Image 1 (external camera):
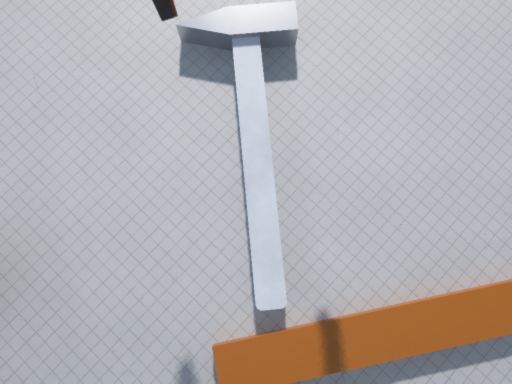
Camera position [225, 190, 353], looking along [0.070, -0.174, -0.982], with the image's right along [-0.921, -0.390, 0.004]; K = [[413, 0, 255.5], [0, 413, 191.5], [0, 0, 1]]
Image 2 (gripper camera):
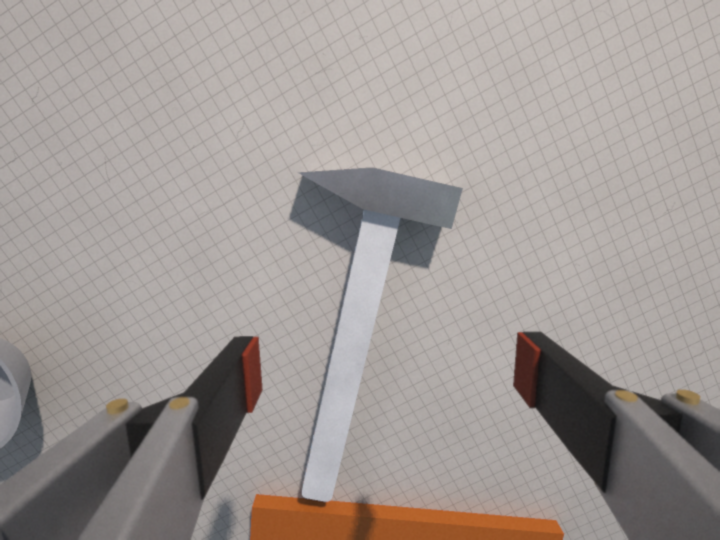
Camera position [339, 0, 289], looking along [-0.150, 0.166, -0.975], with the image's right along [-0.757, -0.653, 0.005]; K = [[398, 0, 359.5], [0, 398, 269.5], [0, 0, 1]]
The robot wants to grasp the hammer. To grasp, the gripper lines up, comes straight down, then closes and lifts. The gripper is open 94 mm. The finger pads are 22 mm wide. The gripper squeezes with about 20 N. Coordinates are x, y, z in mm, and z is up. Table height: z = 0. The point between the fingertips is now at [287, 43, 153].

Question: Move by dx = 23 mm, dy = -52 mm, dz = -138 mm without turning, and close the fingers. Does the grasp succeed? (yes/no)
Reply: no

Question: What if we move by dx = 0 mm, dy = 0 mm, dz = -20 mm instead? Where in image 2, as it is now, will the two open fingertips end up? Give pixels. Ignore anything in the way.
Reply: [272, 341] and [496, 337]

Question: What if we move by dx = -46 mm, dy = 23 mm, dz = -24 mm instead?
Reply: [322, 436] and [528, 433]

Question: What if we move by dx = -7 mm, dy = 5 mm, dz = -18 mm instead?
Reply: [275, 362] and [500, 359]

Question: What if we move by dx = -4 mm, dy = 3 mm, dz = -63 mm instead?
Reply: [291, 318] and [469, 315]

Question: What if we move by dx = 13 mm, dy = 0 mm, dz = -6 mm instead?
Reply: [237, 335] and [484, 331]

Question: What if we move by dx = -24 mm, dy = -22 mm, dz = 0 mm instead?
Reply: [349, 361] and [603, 357]

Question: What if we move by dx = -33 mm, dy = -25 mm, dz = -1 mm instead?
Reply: [372, 368] and [623, 364]

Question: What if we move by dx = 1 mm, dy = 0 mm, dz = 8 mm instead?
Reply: [254, 372] and [522, 368]
